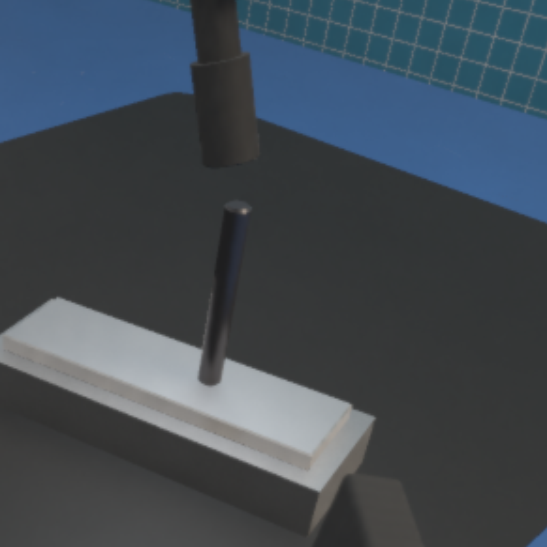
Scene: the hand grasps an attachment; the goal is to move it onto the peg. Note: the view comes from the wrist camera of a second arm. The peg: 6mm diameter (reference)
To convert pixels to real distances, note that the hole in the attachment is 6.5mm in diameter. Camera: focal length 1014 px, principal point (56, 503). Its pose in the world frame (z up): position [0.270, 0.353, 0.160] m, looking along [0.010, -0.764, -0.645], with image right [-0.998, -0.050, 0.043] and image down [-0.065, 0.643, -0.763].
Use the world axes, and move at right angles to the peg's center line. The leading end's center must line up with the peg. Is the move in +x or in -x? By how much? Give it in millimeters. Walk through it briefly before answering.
Move right ≈ 3.1 mm, along [-0.99, 0.15, 0.00]
Move away from the camera ≈ 8.6 mm, along [-0.15, -0.99, 0.00]
x: 3.1 × -0.99 + 8.6 × -0.15 = -4.4 mm
Answer: -x, 4.4 mm
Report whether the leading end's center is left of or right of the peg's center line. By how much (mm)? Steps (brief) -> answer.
Leading end at (231, 160), peg at (238, 204)
Gap along the axis ≈ 13.1 mm
Pushed straight on, it lands at (221, 219)
Its miss has a component of 14.2 px left
Scale that way ≈ 4.55 px/mm
Offset = 14.2 / 4.55 = 3.1 mm
Answer: Left, 3.1 mm
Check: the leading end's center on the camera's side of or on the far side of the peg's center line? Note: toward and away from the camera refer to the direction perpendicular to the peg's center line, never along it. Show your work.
Leading end at (231, 160), peg at (238, 204)
Gap along the axis ≈ 13.1 mm
Pushed straight on, it lands at (221, 219)
Its miss has a component of 16.2 px towards the camera
Scale that way ≈ 1.87 px/mm
Offset = 16.2 / 1.87 = 8.7 mm
Answer: Camera's side
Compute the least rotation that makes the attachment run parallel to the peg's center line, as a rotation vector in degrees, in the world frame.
[-10, -14, 0]
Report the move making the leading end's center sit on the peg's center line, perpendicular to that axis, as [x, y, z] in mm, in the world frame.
[-4.3, -8.1, 0.0]
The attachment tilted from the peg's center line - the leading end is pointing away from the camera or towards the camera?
Towards
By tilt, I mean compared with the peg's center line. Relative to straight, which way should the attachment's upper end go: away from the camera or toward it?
Its upper end should go toward the camera.
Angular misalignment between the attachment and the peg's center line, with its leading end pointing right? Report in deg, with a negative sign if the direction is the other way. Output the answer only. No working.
16
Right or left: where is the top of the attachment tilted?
left
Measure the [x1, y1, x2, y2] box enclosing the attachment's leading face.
[203, 152, 259, 168]
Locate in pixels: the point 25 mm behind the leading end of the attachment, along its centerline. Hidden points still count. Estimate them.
(216, 32)
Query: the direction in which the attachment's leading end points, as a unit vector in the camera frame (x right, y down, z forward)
[0.20, 0.86, 0.47]
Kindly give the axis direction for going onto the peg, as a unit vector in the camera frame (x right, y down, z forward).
[-0.04, 0.76, 0.65]
